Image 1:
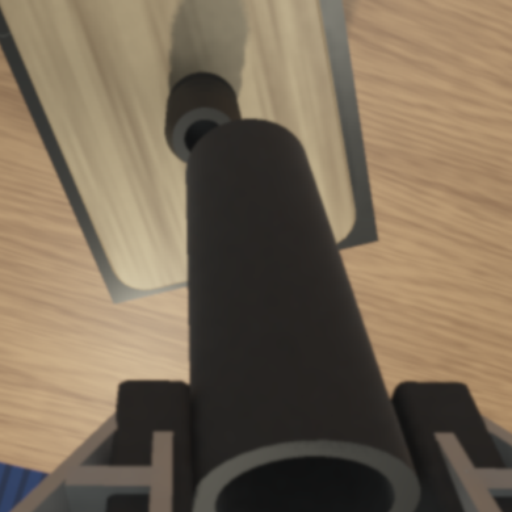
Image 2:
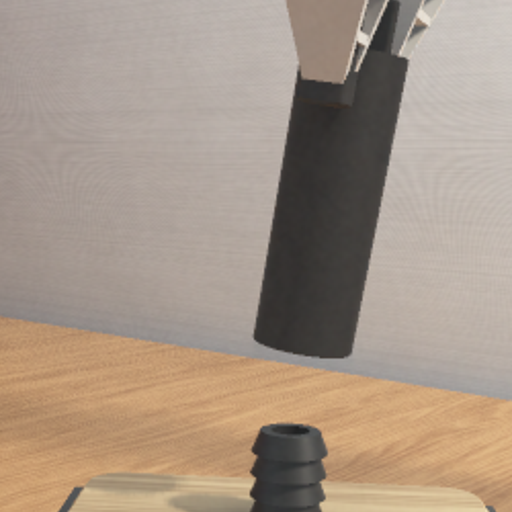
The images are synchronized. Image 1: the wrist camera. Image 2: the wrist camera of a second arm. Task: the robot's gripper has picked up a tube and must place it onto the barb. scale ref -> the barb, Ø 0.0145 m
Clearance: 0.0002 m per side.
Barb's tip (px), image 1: (204, 138)
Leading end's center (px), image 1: (246, 173)
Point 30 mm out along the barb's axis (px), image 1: (210, 221)
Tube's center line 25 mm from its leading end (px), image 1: (265, 282)
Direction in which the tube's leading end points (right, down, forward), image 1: [0.01, -0.61, 0.79]
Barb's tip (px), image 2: (290, 430)
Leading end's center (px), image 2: (302, 346)
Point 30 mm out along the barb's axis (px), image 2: (298, 268)
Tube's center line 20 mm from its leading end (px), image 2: (321, 240)
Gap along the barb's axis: 15 mm
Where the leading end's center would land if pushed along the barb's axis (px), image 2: (298, 423)
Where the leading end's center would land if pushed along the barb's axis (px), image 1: (238, 137)
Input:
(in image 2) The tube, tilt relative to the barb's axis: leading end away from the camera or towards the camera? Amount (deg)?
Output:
Away, 1 degree
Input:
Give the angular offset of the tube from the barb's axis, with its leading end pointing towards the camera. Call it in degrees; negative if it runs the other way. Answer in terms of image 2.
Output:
-1
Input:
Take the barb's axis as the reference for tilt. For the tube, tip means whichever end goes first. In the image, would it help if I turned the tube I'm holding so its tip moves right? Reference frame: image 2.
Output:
Yes
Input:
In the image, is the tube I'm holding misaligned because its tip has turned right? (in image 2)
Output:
No
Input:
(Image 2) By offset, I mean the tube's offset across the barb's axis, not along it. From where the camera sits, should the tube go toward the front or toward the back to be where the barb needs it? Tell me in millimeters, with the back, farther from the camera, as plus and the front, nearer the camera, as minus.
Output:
-6 mm
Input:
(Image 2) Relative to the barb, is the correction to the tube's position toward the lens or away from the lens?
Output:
Toward the lens
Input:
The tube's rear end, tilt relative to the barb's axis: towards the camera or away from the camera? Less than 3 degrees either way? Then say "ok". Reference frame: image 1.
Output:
Away
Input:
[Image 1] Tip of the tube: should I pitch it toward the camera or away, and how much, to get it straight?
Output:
Away, 7°
